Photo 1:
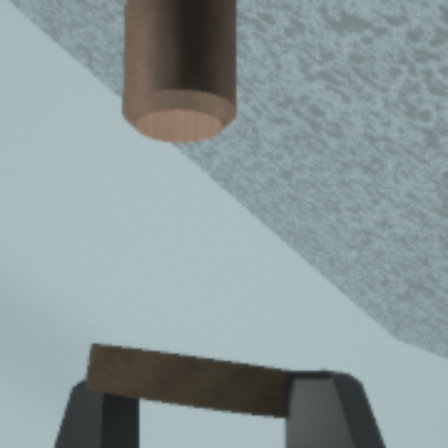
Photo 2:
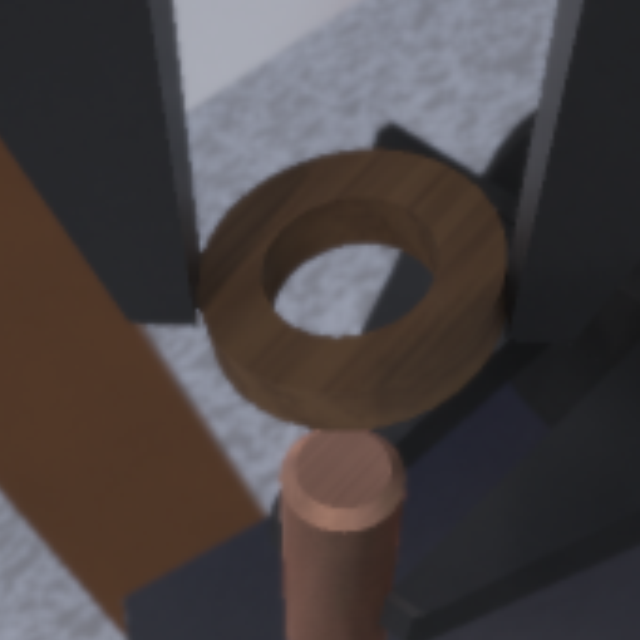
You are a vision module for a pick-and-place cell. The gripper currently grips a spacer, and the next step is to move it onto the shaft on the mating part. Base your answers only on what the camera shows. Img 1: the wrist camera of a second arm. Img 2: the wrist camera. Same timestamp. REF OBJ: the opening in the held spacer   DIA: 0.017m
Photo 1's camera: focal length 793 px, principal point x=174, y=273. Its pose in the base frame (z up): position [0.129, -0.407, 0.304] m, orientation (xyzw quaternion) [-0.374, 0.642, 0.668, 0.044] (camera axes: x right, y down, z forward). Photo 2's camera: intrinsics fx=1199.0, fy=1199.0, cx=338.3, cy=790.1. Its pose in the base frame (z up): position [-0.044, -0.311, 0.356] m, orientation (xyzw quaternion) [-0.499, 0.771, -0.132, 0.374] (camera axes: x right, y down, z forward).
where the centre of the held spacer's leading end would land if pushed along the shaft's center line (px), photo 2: x=348, y=497
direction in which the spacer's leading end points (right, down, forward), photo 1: [0.14, -0.98, 0.12]
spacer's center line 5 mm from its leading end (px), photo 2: x=350, y=272
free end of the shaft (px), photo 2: x=342, y=467
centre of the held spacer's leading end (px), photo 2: x=356, y=310
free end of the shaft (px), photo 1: x=179, y=127
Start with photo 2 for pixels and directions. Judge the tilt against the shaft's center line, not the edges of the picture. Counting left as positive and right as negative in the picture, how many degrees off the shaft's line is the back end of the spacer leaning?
9°
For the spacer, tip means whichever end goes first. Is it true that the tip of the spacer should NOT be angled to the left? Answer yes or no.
no
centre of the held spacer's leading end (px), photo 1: x=200, y=358
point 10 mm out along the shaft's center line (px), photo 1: x=178, y=195
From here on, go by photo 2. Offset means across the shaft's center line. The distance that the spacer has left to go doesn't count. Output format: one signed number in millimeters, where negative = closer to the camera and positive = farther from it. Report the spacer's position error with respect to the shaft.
-4
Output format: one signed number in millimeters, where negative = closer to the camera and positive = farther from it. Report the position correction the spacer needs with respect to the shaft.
4
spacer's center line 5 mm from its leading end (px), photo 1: x=195, y=395
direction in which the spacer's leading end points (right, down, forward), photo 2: [0.13, 0.36, 0.92]
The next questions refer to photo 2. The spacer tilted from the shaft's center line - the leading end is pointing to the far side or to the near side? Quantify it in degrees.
near side, 1 deg
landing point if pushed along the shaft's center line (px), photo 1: x=201, y=135
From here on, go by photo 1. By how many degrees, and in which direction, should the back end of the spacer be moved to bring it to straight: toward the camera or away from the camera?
5°, toward the camera
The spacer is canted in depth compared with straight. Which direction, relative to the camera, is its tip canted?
Toward the camera
